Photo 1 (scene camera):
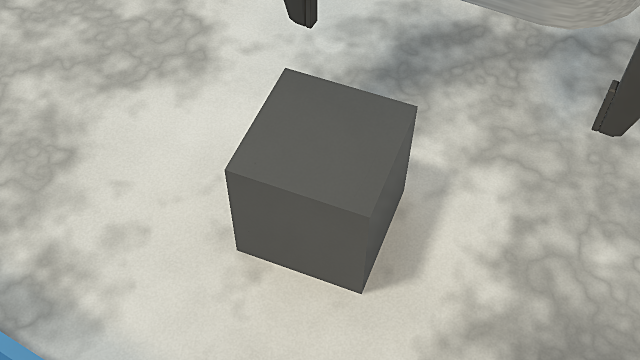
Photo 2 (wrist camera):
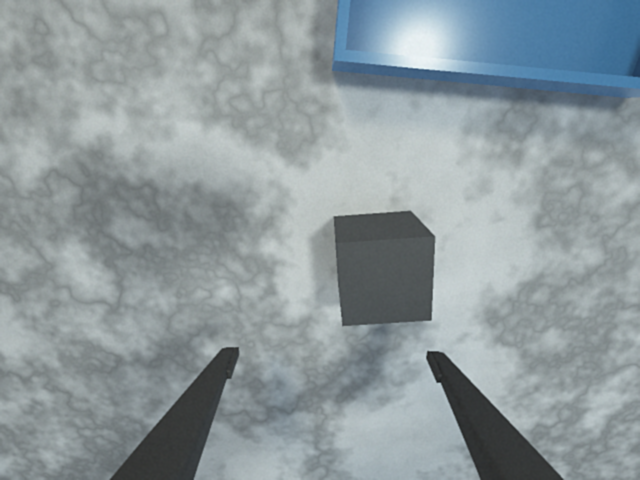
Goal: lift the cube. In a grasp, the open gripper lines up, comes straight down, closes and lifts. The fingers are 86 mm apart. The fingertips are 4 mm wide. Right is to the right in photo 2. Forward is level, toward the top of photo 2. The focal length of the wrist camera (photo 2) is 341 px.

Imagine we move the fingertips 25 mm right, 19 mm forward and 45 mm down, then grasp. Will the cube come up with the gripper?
Yes.

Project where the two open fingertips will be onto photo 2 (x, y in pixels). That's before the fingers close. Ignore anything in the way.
(299, 271) and (451, 275)
